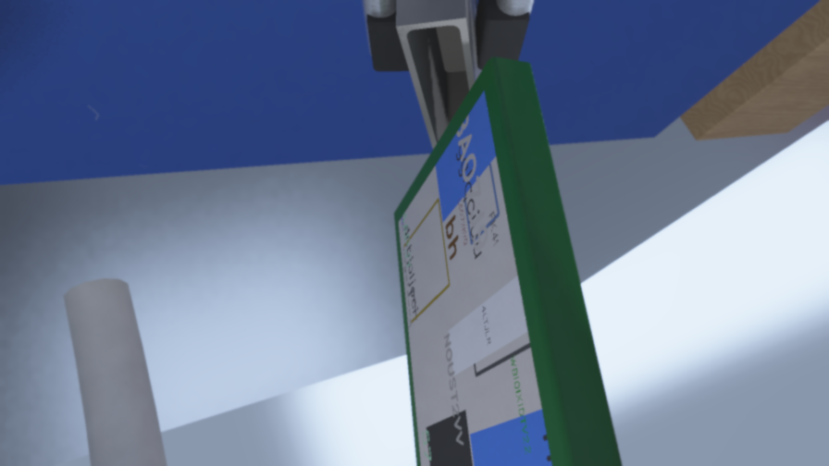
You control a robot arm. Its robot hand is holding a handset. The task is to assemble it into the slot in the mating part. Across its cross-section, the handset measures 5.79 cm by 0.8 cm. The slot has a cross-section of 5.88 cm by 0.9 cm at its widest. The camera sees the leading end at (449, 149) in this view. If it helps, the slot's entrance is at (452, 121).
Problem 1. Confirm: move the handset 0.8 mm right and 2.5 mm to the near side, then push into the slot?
Not yet. Swing the handset's tail end 6 degrees left and 4 degrees to the far side, pivoting on its leading end. Twist it 28 degrees counterclockwise, as seen from its tail end. Then make that move, and push it straight in.
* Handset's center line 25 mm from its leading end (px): (464, 258)
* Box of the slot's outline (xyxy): [404, 24, 482, 183]
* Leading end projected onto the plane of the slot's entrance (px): (448, 128)
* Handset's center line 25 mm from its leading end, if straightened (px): (451, 262)
